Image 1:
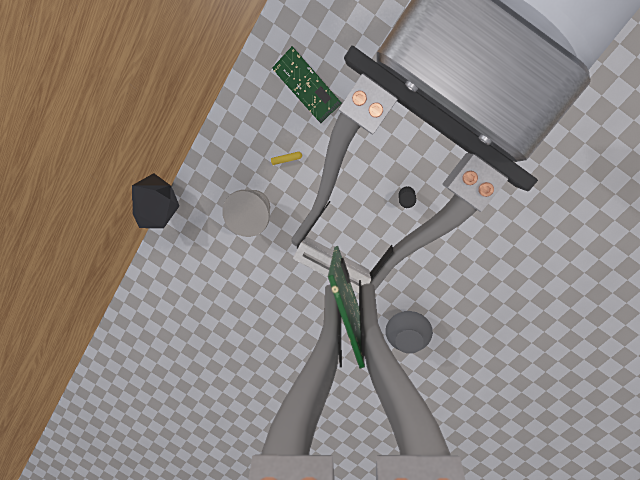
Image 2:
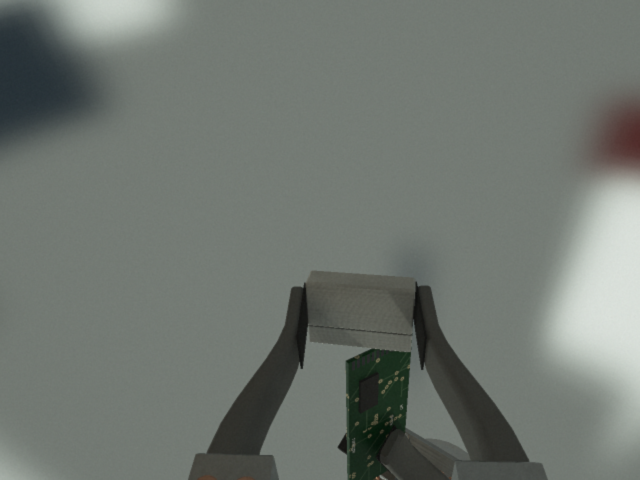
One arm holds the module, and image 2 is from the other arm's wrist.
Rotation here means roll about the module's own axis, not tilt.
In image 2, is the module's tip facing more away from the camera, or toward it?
Toward
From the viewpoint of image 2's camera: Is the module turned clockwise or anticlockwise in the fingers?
Clockwise
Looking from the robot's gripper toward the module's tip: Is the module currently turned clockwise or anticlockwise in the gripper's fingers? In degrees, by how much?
Anticlockwise, 17°
